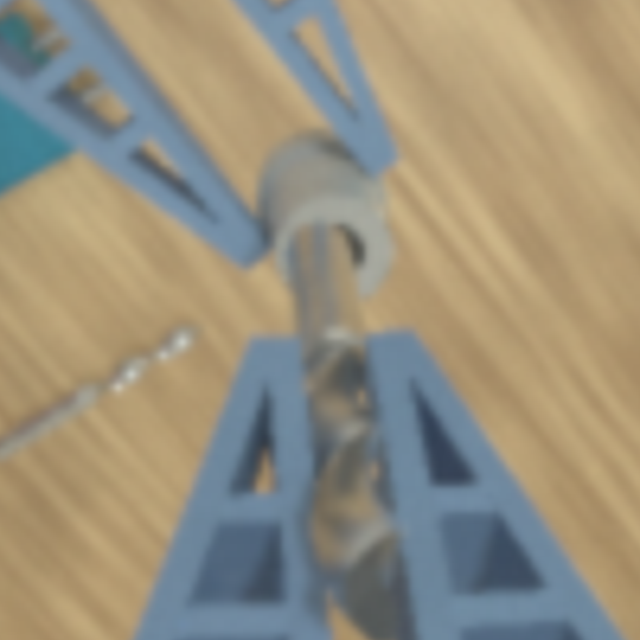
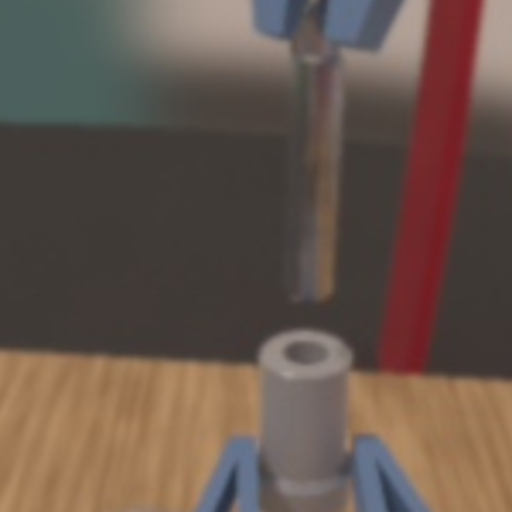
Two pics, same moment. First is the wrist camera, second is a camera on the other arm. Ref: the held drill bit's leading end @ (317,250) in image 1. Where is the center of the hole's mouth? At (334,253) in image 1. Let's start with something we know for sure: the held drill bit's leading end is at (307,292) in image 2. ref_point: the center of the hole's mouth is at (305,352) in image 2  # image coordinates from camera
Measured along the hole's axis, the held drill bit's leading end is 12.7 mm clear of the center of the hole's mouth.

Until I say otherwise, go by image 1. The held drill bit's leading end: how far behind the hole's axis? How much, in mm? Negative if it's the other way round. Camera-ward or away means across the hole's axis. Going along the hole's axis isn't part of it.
-4.8
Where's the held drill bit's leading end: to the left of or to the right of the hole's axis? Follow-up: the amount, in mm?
1.7 mm left
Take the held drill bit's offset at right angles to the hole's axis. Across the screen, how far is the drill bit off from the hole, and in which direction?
1.7 mm to the left
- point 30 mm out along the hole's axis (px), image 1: (356,343)
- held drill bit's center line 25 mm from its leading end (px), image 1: (330,333)
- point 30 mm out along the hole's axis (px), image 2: (310,162)
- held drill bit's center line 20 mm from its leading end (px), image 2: (313,155)
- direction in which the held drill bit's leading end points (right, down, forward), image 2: [-0.01, 0.85, 0.53]
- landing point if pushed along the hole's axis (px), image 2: (305,370)
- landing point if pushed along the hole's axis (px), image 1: (310,217)
